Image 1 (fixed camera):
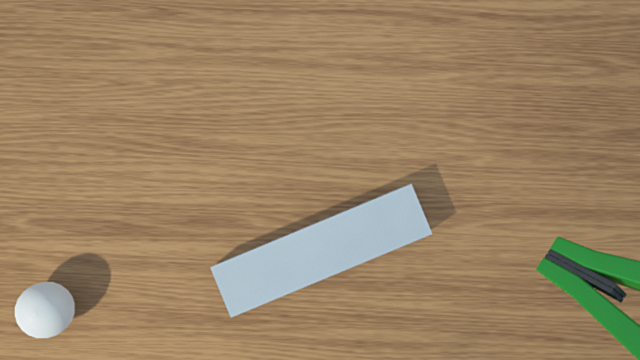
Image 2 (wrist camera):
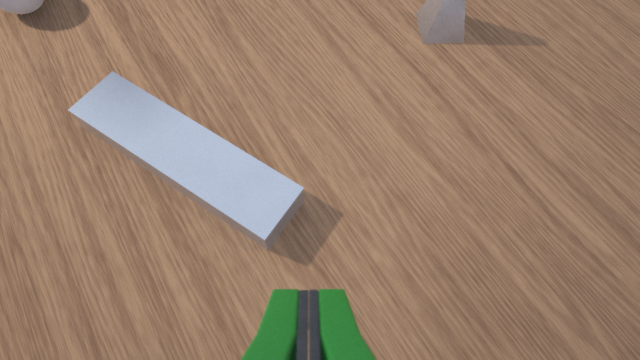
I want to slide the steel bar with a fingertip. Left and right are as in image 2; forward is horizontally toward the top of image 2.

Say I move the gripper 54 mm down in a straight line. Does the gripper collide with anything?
No
